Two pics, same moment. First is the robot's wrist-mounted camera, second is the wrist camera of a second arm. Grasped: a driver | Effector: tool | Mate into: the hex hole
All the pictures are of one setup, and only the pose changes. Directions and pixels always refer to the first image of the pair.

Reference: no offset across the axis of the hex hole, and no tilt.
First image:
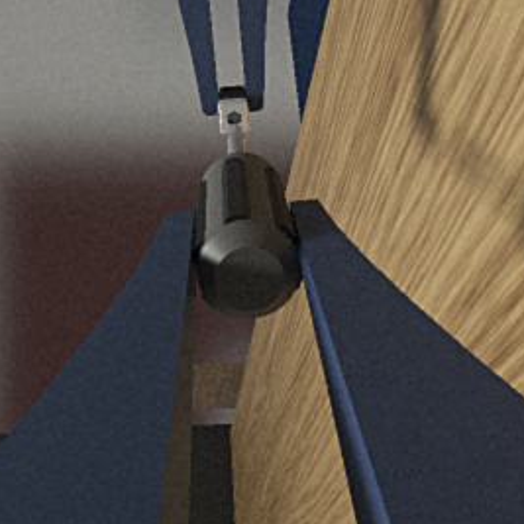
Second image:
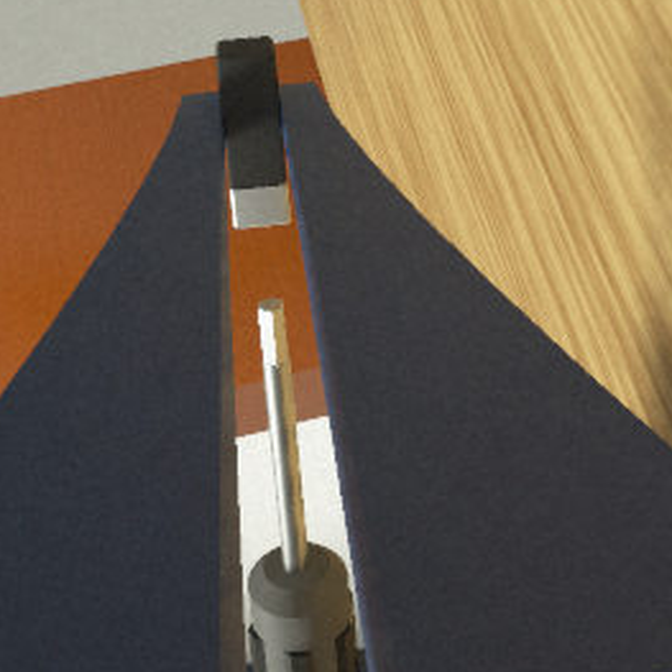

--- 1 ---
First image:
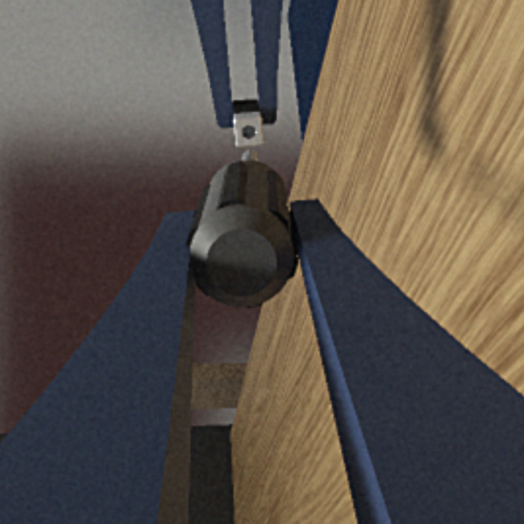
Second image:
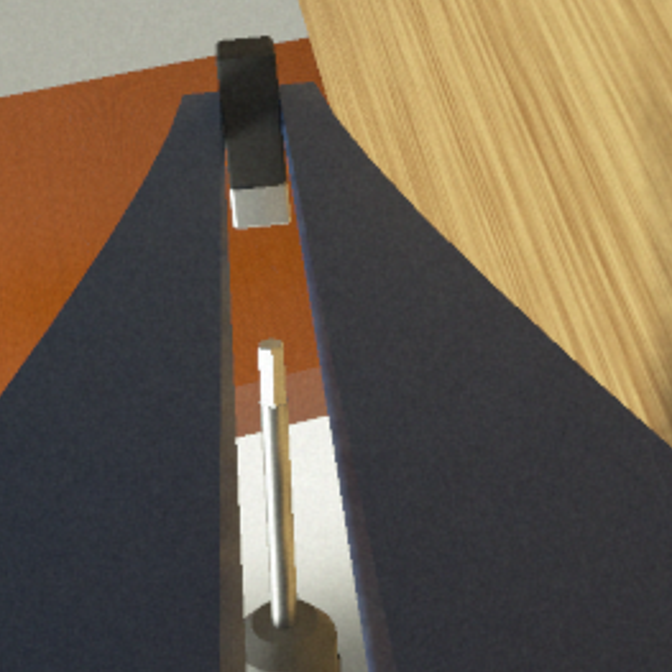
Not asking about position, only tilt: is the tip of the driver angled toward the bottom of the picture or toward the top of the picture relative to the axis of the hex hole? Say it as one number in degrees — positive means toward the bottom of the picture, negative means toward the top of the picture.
5.8
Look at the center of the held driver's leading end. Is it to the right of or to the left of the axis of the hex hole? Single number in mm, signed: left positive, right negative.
0
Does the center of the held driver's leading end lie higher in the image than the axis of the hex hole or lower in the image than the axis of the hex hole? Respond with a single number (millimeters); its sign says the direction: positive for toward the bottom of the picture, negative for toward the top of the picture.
1
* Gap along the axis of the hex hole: 24 mm

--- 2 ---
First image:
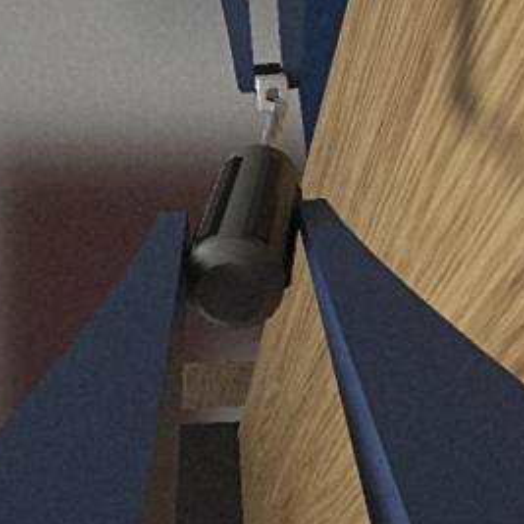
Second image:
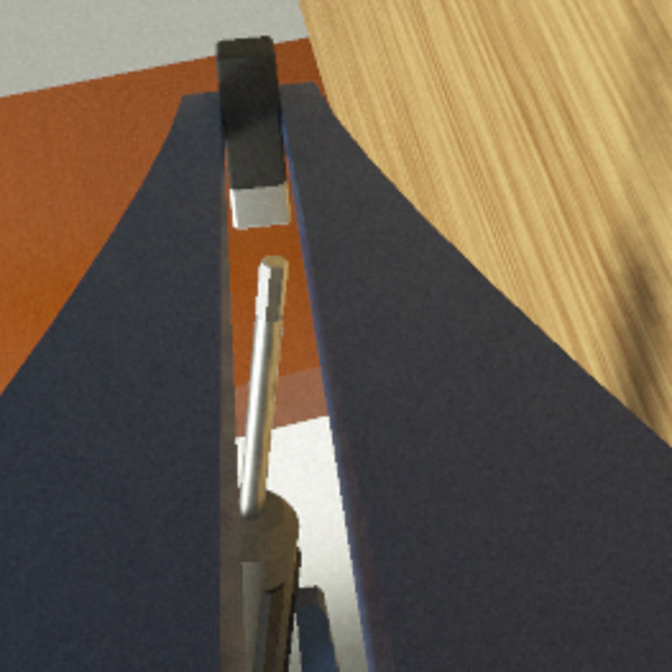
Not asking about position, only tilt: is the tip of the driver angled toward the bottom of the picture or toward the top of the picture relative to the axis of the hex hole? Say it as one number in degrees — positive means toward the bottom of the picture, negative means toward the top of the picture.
-5.8
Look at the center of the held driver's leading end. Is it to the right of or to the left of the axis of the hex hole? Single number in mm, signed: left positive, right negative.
-1
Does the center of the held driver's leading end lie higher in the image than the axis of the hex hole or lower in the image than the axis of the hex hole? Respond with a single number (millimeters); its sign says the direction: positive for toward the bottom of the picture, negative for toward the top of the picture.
1
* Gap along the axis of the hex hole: 9 mm

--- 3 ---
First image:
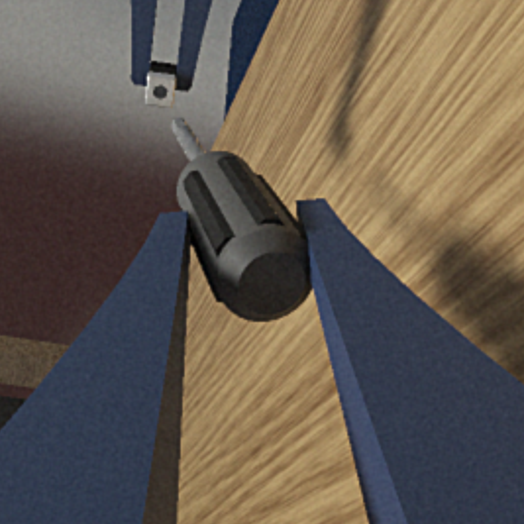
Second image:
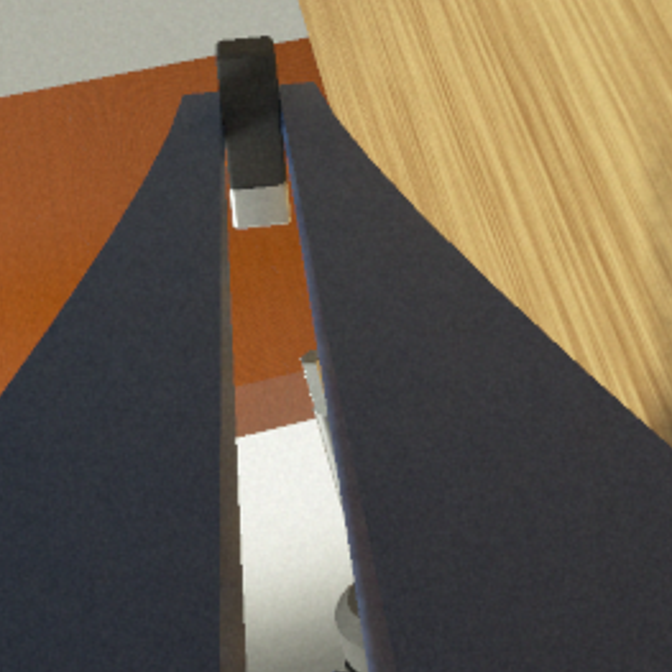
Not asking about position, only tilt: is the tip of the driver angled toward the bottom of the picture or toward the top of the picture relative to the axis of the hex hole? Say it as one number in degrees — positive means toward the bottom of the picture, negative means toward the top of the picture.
-1.7
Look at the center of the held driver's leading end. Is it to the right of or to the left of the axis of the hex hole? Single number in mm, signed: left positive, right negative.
-6
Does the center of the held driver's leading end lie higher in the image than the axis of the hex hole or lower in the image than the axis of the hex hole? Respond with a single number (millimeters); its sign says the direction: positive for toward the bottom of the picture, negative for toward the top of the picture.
4
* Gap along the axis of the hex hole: 28 mm
